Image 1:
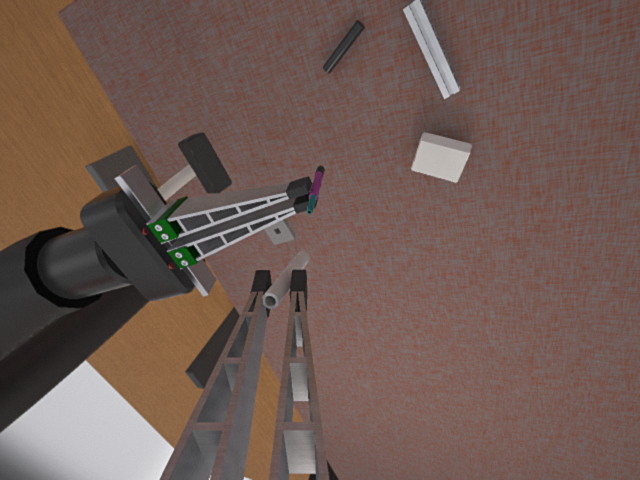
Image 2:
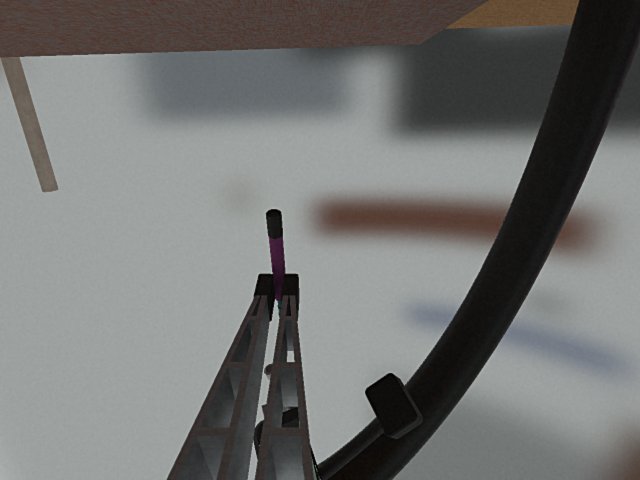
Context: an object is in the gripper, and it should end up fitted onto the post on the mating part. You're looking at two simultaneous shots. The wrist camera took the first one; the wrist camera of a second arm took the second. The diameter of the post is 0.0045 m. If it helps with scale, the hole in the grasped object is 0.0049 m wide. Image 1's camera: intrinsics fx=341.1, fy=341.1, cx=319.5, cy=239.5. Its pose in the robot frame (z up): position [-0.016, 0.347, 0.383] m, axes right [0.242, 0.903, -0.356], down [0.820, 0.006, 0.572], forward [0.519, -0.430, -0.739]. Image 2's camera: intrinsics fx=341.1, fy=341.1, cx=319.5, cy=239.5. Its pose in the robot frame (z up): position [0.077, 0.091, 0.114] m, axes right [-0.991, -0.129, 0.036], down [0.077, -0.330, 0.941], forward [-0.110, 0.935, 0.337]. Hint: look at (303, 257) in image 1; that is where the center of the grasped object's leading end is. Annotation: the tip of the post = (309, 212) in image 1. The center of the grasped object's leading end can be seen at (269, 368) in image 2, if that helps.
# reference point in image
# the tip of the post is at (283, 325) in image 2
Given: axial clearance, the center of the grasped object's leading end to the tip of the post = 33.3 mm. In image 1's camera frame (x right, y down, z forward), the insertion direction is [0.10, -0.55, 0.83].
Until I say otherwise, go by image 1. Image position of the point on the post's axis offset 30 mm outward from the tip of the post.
(302, 238)
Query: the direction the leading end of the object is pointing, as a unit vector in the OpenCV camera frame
[0.22, -0.31, 0.93]
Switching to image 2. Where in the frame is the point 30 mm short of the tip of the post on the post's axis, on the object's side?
(286, 360)
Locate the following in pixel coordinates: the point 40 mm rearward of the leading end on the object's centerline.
(292, 405)
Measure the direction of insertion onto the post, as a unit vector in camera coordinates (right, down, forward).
[0.00, -0.82, -0.57]
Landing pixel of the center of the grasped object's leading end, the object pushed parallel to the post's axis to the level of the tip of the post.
(264, 330)
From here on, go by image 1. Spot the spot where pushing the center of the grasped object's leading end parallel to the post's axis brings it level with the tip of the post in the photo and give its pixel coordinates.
(310, 226)
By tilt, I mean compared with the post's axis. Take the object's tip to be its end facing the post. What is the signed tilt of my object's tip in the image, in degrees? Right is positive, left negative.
10.2°
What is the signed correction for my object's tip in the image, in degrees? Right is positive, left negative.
-10.2°
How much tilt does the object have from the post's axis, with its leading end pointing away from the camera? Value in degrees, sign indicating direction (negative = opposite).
13.2
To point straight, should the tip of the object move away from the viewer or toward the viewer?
toward
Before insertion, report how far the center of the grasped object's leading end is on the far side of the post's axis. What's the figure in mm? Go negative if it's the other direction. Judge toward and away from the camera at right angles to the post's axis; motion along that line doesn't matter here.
10.0
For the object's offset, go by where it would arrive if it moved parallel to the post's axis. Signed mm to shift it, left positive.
3.0 mm
